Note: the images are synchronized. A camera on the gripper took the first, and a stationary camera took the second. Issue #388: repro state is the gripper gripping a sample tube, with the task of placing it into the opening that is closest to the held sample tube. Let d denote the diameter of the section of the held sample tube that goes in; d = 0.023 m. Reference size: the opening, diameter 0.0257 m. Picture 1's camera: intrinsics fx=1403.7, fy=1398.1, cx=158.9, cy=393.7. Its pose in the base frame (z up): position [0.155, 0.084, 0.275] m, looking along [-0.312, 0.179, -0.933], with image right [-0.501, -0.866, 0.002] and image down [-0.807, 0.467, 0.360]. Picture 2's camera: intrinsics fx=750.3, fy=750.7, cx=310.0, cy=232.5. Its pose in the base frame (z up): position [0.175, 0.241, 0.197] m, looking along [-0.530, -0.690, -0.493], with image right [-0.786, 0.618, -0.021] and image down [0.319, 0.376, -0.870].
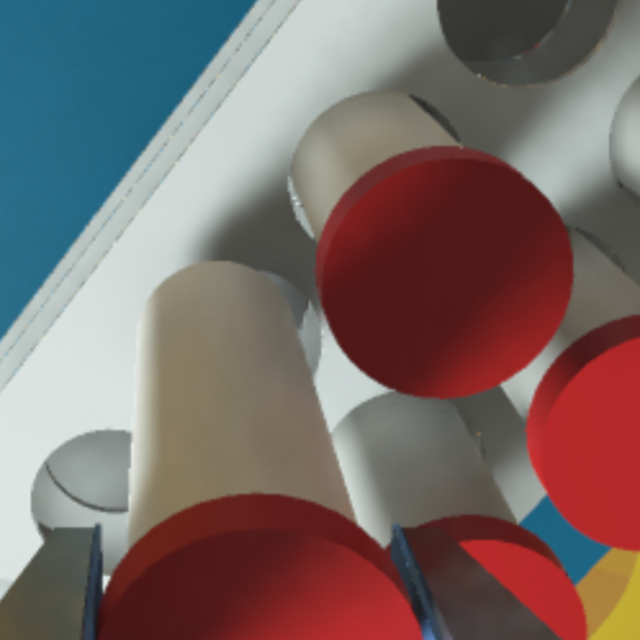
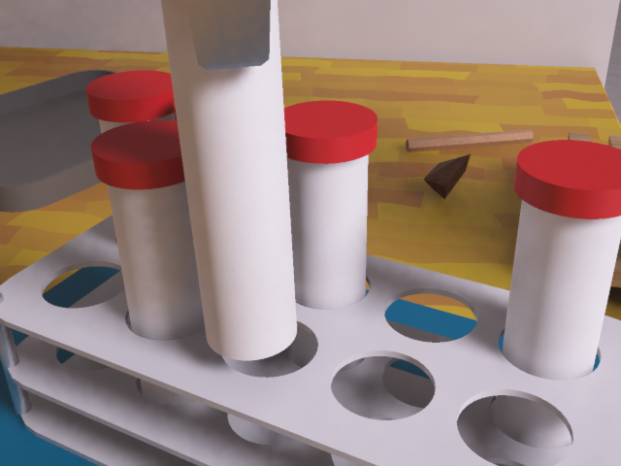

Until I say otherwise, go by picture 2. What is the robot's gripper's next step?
Shift the sample tube 4.3 mm right and 4.0 mm to the far side. Then slide it straight in.
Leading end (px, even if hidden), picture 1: (216, 335)
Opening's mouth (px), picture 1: (238, 348)
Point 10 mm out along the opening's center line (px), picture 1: (242, 371)
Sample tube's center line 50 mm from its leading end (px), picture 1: (233, 470)
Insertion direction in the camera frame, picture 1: [0.00, -0.36, 0.93]
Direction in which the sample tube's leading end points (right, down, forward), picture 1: [0.00, -0.34, 0.94]
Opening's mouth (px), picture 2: (269, 345)
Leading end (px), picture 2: (252, 334)
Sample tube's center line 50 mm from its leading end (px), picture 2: (234, 153)
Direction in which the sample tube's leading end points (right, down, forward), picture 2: [0.04, 0.87, 0.50]
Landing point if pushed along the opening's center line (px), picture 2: (253, 356)
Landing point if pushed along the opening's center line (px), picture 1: (214, 320)
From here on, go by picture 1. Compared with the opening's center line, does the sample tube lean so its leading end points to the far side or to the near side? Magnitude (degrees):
Far side, 1°
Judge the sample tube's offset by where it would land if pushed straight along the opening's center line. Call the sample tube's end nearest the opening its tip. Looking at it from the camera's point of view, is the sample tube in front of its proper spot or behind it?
front
